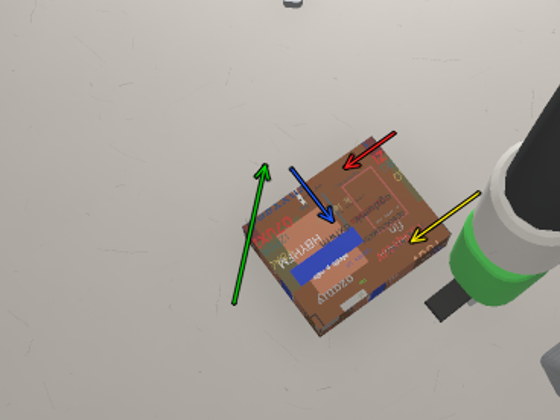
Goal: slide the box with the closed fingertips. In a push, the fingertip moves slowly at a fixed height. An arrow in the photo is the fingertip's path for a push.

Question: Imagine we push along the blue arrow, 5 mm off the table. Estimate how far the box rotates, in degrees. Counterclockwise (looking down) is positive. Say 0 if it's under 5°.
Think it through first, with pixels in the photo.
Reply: The push goes from [291, 168] to [332, 220].
In the photo, it goes mostly down.
The center of mass is at [345, 236].
The push's line passes through the center of mass.
Pushing down, through the center of mass, slides it with almost no turn.
Answer: 0
